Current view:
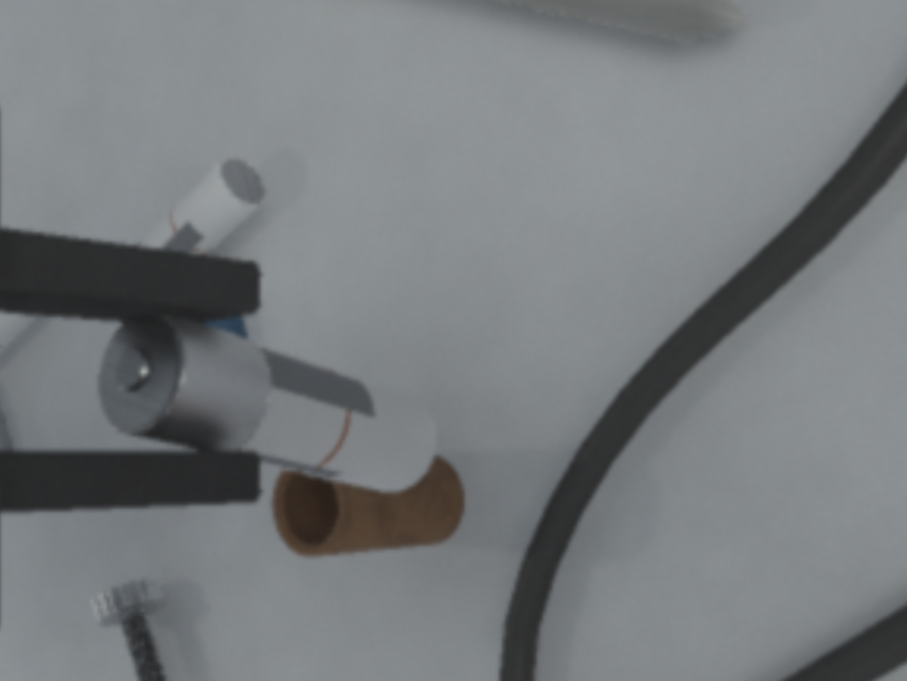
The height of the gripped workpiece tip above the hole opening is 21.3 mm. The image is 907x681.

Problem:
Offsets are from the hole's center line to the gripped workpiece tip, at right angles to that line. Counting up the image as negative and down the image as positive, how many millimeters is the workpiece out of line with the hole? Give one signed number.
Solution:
-9.8 mm

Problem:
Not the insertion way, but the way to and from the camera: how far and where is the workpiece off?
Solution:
40.7 mm too close to the camera

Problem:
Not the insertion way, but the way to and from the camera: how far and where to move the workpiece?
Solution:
40.7 mm farther from the camera

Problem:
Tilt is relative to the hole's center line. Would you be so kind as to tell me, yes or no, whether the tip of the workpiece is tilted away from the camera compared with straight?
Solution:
Yes

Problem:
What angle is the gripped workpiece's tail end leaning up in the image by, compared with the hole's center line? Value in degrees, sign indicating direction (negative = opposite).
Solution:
9

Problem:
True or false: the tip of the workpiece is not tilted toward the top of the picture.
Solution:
True

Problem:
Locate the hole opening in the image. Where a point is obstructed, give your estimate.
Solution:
(306, 506)

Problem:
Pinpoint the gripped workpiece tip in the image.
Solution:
(395, 443)

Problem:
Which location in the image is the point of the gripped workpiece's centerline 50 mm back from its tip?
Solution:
(138, 370)

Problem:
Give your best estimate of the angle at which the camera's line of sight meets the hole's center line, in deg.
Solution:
46°

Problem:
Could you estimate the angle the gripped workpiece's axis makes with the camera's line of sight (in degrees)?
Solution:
35°

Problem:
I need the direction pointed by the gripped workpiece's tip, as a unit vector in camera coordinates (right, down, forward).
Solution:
[0.70, 0.16, 0.70]

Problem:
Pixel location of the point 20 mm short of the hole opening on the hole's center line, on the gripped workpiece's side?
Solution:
(224, 510)

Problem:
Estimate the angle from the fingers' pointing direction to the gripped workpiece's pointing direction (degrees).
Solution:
13°

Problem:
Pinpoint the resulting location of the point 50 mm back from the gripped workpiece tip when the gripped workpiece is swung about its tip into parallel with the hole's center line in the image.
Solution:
(103, 444)

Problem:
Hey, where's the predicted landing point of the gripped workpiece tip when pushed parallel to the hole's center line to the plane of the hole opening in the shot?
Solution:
(485, 442)
